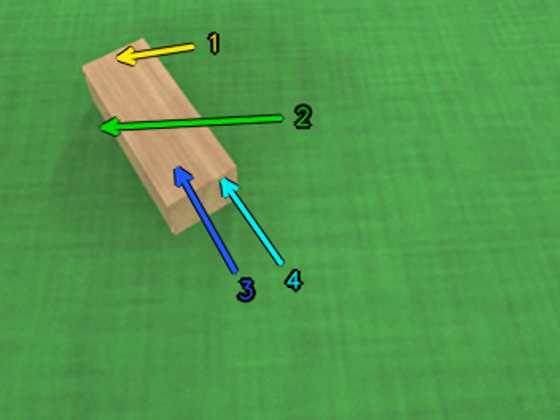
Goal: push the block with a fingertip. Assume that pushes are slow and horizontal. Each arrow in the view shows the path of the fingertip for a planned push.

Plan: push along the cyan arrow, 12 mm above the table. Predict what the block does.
It slides along with almost no turn.
